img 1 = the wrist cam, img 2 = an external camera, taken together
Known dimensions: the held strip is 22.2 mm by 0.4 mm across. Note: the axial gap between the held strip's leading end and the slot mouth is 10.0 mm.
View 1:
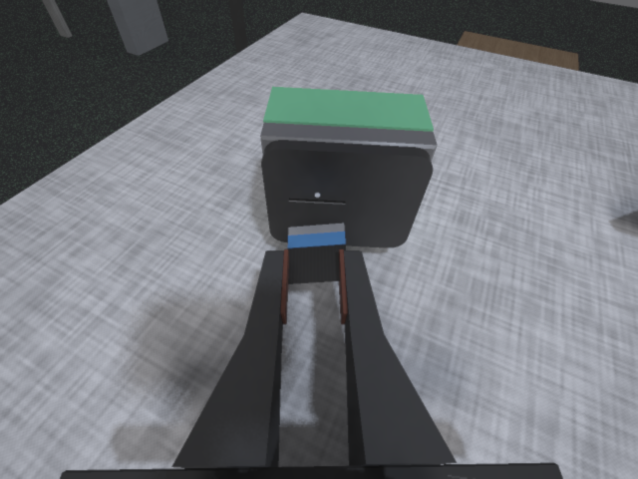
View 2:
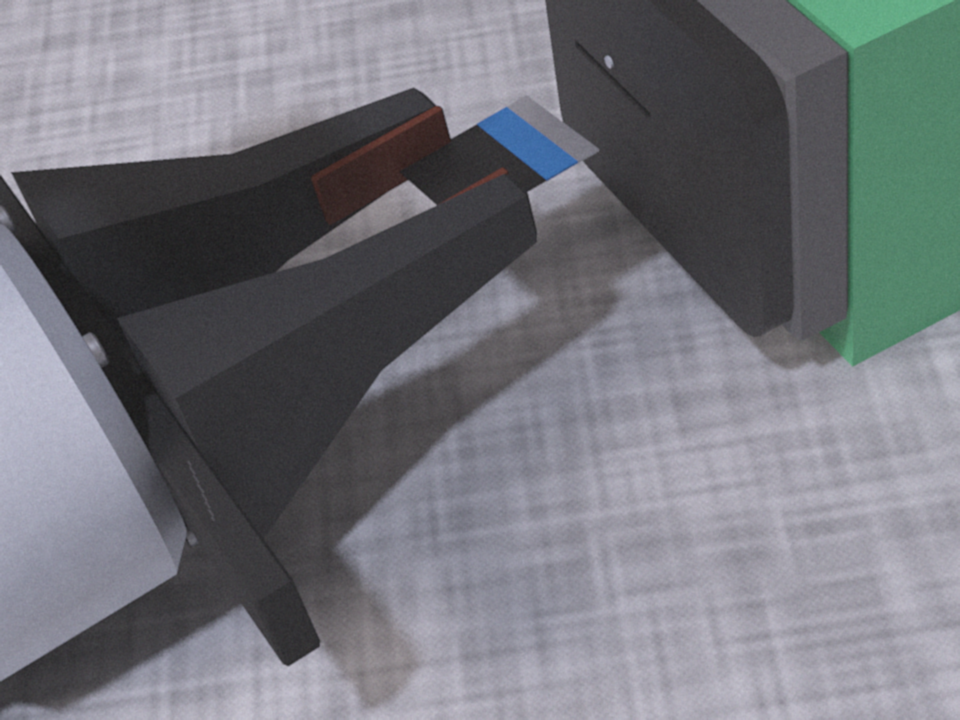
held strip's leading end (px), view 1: (316, 225)
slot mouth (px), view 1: (317, 201)
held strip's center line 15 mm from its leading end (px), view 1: (316, 257)
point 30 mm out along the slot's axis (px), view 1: (313, 261)
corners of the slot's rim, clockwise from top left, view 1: (289, 198), (345, 201), (344, 203), (289, 200)
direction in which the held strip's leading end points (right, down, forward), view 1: [-0.01, -0.81, 0.58]
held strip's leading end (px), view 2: (562, 122)
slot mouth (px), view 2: (612, 79)
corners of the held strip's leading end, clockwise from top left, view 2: (528, 96), (596, 147), (597, 149), (528, 98)
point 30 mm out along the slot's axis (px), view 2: (449, 155)
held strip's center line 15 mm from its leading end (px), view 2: (484, 166)
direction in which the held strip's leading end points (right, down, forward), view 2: [0.83, -0.50, 0.23]
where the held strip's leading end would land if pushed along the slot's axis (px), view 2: (614, 97)
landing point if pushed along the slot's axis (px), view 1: (317, 207)
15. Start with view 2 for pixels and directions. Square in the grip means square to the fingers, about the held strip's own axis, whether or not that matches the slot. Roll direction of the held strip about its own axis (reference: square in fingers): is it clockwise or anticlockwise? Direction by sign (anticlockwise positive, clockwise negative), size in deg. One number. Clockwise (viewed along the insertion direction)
8
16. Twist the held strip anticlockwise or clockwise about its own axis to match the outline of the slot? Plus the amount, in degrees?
clockwise, 8 deg
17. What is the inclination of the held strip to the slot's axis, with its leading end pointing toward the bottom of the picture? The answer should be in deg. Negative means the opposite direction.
-5
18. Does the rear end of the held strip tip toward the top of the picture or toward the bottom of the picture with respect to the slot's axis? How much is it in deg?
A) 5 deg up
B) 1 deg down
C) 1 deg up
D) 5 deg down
D
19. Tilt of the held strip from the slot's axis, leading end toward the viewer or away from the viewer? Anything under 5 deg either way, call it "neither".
neither
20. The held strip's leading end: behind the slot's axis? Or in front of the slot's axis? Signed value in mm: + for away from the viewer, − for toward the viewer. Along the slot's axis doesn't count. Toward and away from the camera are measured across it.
2.3
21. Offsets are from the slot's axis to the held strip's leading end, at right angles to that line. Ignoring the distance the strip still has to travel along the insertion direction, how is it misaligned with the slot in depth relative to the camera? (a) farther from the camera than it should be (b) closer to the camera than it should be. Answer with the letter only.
a
